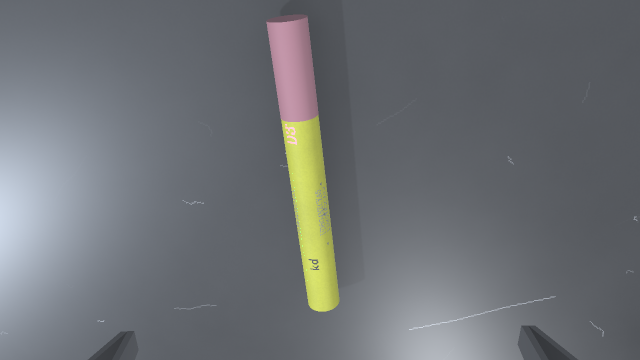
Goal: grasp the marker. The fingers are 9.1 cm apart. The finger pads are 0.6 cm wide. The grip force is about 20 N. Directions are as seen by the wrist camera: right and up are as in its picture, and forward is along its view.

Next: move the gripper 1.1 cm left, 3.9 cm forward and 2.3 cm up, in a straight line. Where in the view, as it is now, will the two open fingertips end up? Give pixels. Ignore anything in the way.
(144, 227) and (435, 222)

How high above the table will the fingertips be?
7.8 cm

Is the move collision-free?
Yes.
